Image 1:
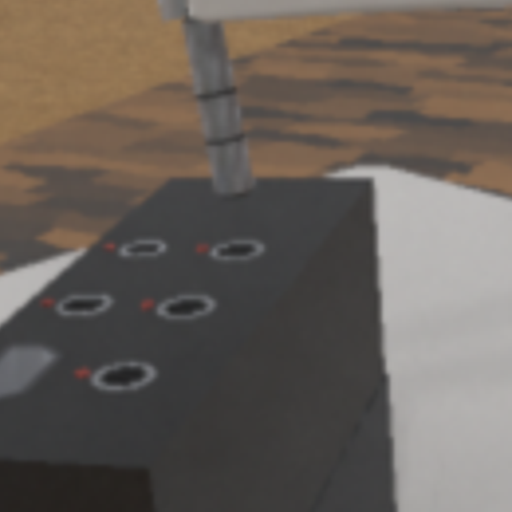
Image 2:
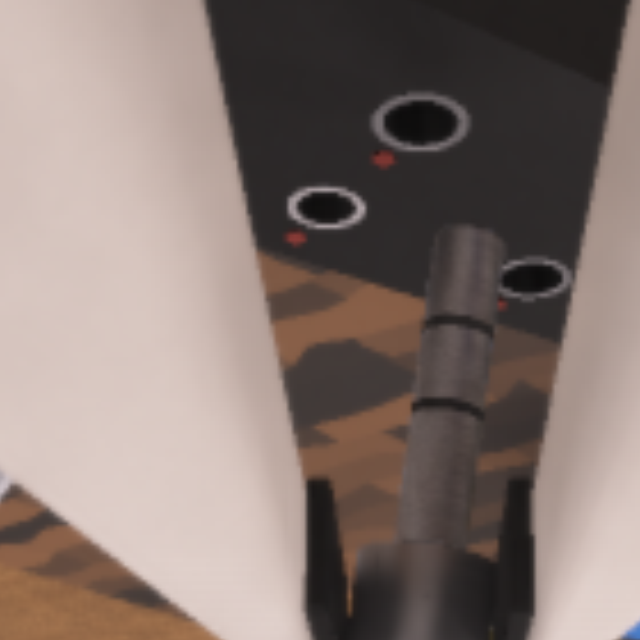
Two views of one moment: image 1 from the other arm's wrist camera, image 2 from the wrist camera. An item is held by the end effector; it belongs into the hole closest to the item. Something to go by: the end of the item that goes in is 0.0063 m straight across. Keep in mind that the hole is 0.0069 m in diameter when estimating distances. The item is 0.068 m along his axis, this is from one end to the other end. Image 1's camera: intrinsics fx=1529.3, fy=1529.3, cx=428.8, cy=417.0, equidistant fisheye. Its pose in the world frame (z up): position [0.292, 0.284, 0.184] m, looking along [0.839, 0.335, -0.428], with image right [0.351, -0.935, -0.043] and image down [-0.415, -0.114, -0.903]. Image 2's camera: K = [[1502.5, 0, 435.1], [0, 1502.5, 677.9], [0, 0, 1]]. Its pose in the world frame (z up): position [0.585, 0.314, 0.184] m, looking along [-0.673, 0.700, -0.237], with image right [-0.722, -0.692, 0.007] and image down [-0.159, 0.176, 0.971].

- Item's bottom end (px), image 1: [236, 195]
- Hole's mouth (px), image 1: [237, 250]
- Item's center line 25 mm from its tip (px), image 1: [206, 43]
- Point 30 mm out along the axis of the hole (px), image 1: [222, 73]
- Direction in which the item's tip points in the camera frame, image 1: [0.17, 0.93, 0.34]
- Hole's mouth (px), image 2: [420, 123]
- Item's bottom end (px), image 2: [470, 233]
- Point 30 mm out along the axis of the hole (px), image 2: [422, 434]
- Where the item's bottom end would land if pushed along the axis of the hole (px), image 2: [469, 126]
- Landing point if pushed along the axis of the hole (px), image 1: [242, 258]
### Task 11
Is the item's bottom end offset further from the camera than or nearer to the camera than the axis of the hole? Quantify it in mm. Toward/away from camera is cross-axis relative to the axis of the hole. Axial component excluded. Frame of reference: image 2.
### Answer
Further, 0.6 mm
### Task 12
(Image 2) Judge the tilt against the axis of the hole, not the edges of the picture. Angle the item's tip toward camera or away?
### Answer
away
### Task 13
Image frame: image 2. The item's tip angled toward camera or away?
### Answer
toward
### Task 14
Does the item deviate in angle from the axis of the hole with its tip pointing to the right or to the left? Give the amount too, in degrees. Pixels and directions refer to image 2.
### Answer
Right, 8 deg
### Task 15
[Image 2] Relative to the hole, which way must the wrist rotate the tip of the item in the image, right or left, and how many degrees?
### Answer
Left, 8 degrees
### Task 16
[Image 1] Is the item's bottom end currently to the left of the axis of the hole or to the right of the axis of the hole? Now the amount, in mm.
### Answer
Right, 0.6 mm
